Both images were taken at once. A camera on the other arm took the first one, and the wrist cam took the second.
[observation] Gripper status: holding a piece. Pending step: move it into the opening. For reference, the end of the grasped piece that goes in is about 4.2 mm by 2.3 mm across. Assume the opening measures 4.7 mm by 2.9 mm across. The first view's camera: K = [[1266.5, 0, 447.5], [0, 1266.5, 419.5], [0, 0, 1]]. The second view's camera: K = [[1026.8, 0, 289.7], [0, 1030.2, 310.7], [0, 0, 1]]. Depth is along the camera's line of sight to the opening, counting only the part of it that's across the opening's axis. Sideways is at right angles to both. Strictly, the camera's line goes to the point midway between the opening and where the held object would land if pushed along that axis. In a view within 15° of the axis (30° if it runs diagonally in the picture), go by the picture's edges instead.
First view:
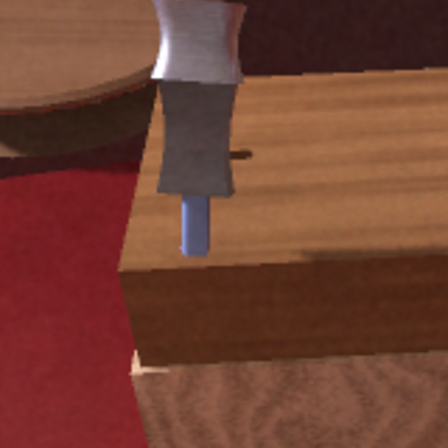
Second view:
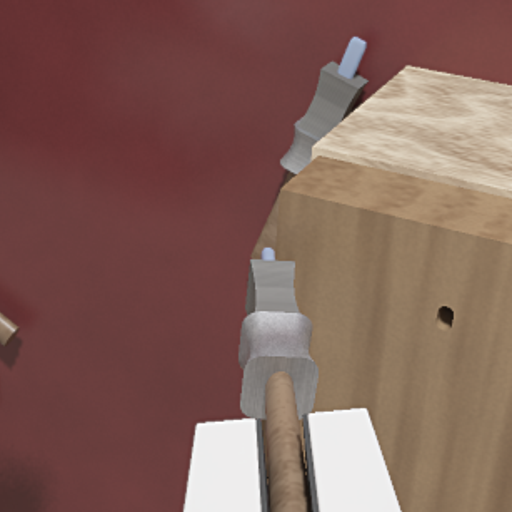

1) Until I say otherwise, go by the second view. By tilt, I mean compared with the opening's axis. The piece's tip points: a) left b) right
a

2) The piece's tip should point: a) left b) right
b

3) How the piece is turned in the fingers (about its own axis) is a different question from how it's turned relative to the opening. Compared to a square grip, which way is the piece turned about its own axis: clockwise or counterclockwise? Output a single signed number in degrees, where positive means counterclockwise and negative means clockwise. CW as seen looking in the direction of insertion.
-10
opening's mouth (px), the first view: [240, 154]
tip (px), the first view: [195, 255]
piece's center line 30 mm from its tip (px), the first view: [199, 46]
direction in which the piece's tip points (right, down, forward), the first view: [-0.07, 0.96, 0.26]
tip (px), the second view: [267, 255]
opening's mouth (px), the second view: [444, 318]
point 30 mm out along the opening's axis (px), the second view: [394, 406]
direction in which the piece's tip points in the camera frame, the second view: [-0.07, -0.60, 0.80]
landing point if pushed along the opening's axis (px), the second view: [272, 249]
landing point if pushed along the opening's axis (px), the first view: [197, 269]

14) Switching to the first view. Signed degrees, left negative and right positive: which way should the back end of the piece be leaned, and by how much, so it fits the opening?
-11°

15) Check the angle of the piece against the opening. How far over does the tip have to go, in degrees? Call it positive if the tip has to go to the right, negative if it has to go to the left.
+11°

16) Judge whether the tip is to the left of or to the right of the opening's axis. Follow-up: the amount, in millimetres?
left, 9.6 mm

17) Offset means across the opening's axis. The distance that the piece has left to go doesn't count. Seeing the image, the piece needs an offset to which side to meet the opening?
The right
